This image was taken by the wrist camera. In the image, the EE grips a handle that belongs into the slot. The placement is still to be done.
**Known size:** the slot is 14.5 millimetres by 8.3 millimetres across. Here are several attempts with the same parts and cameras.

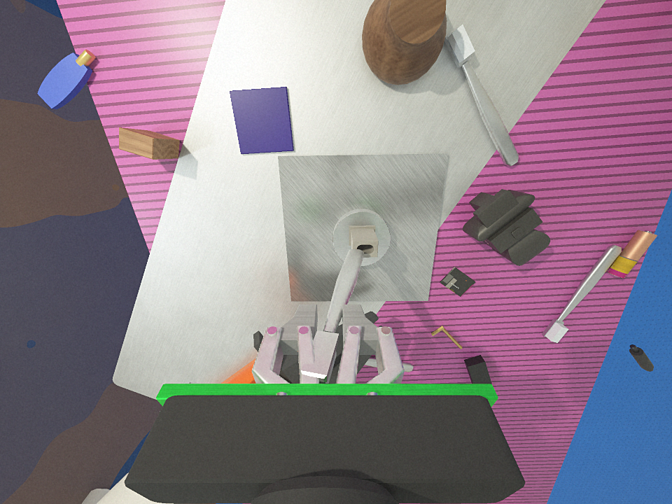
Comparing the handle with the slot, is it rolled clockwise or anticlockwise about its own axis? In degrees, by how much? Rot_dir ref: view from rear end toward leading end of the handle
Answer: Clockwise, 1°
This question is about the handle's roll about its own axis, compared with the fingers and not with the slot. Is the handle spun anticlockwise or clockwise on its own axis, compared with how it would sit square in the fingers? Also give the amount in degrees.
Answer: 0°
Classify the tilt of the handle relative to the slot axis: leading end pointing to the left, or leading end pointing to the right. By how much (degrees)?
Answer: Right, 12°
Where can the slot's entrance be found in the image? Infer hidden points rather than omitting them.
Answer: x=365, y=249
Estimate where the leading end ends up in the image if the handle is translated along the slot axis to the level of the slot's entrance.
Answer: x=356, y=250

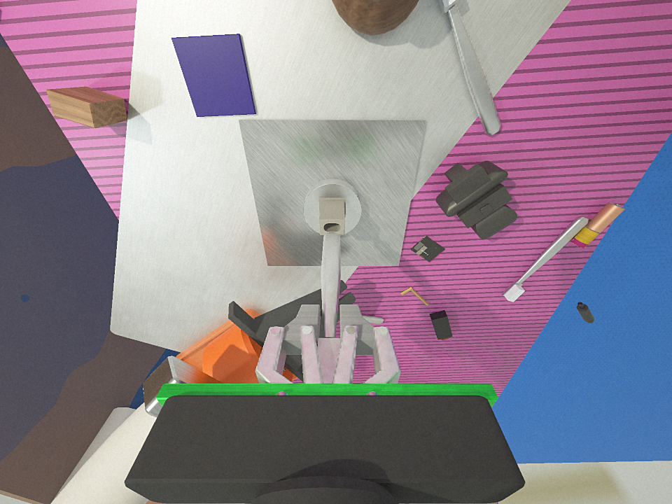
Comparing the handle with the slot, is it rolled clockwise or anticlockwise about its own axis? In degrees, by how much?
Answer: 0°
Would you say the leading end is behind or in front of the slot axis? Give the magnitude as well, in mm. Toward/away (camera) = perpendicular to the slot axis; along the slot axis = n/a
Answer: 0.0 mm
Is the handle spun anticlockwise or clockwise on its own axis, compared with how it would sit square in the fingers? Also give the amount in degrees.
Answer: 0°
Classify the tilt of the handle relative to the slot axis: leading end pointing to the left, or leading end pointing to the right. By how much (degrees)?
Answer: 0°
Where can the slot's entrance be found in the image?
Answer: x=332, y=227
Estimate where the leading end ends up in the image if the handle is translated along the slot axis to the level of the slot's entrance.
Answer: x=332, y=227

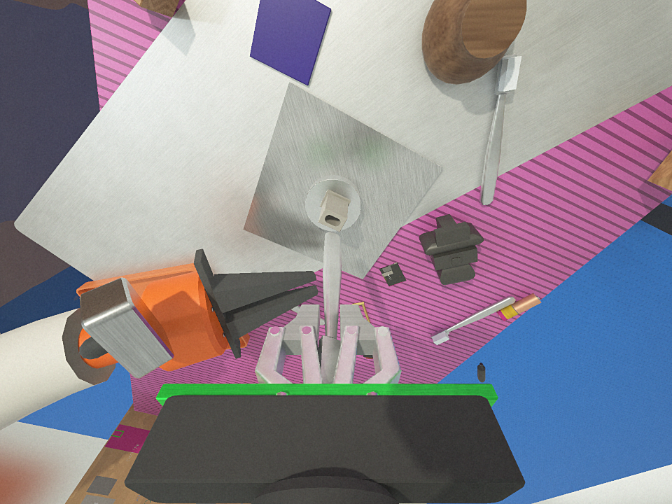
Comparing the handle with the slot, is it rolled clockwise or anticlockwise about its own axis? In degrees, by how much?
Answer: Clockwise, 1°
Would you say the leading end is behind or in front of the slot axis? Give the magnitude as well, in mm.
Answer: Behind, 1.1 mm
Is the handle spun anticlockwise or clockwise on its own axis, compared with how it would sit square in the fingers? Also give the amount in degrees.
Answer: Clockwise, 27°
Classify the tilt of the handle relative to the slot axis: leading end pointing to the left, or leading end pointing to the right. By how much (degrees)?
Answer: Left, 3°
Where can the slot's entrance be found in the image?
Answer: x=332, y=220
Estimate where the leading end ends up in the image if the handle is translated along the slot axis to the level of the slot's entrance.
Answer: x=334, y=222

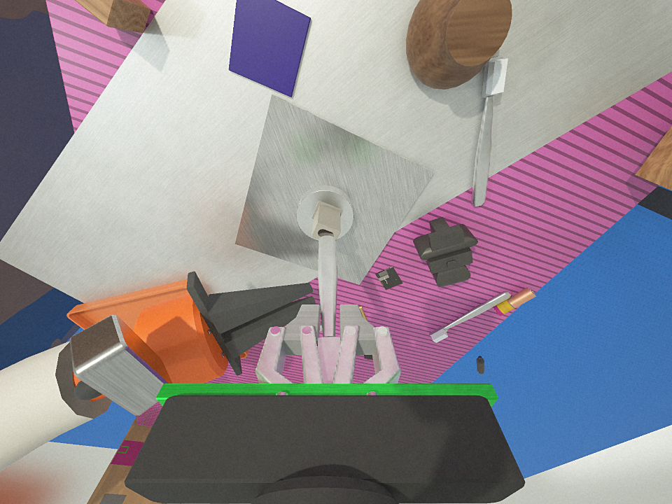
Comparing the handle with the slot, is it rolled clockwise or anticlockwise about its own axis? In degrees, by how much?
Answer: Anticlockwise, 24°
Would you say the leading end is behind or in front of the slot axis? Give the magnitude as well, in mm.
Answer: In front, 4.4 mm
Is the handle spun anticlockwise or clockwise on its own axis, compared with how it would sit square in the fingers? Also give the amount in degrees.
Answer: 0°
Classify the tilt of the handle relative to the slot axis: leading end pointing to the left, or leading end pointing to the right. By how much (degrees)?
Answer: Left, 2°
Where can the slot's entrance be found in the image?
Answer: x=325, y=234
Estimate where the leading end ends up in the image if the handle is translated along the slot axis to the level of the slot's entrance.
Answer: x=327, y=230

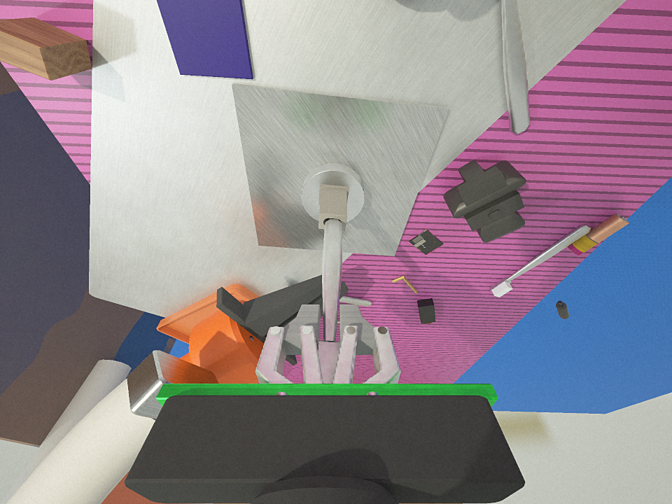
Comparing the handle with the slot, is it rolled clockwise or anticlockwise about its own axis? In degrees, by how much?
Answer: 0°
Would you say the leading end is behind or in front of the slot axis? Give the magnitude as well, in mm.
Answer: In front, 1.6 mm
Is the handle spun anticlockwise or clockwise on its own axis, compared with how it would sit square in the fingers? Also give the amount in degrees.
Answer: Clockwise, 6°
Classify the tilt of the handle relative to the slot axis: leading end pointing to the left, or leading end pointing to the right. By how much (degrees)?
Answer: 0°
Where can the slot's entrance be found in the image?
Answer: x=332, y=222
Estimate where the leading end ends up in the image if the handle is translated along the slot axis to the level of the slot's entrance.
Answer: x=333, y=221

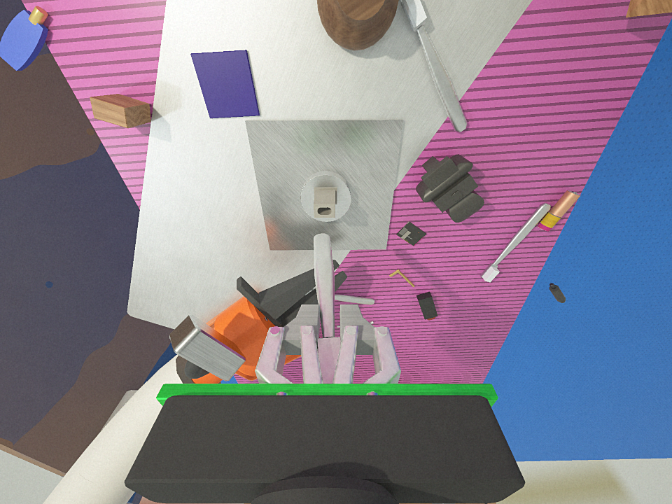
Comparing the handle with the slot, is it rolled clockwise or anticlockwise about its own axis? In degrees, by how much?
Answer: 0°
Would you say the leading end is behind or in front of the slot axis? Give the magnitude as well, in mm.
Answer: In front, 5.3 mm
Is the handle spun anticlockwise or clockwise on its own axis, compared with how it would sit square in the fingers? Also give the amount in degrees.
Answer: 0°
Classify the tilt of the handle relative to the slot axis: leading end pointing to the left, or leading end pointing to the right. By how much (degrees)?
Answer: Left, 5°
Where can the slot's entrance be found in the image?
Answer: x=324, y=211
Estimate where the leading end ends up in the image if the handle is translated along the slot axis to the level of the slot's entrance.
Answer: x=324, y=206
